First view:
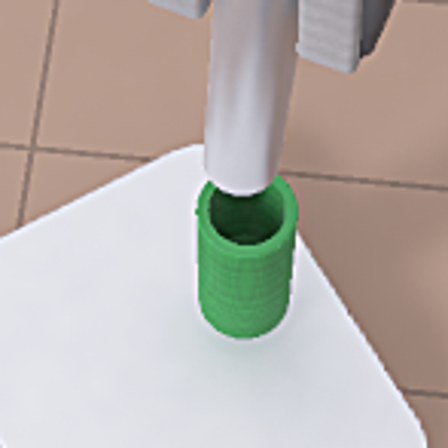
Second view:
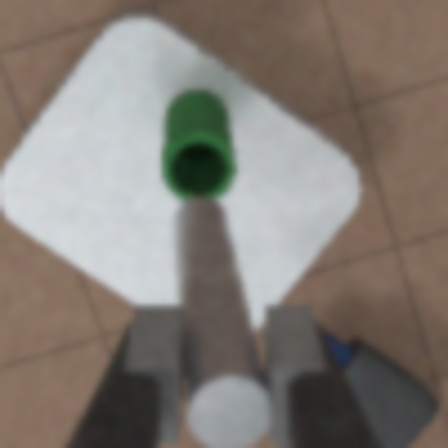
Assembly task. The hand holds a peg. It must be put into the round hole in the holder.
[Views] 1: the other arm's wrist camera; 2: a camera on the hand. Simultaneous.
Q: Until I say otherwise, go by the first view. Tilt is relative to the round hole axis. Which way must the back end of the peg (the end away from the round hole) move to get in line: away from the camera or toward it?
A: Away from the camera
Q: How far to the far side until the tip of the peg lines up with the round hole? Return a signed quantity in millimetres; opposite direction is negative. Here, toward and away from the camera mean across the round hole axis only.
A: 2.6
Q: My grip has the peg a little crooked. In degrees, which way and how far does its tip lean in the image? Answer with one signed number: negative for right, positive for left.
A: 2°
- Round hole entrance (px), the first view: (247, 209)
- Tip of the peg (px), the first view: (241, 159)
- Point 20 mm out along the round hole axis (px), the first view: (249, 146)
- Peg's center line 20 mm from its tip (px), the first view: (249, 89)
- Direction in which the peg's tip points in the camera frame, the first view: [-0.08, 0.35, 0.93]
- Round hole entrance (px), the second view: (199, 169)
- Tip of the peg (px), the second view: (200, 223)
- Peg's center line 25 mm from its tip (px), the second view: (210, 287)
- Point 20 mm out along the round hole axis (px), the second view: (200, 206)
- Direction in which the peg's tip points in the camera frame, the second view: [-0.09, -0.23, 0.97]
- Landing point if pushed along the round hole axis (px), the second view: (198, 182)
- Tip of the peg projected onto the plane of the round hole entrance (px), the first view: (239, 225)
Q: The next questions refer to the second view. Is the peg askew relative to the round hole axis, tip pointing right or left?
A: Left
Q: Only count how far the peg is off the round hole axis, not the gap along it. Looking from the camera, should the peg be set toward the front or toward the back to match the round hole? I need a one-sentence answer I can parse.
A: It should be set toward the front.
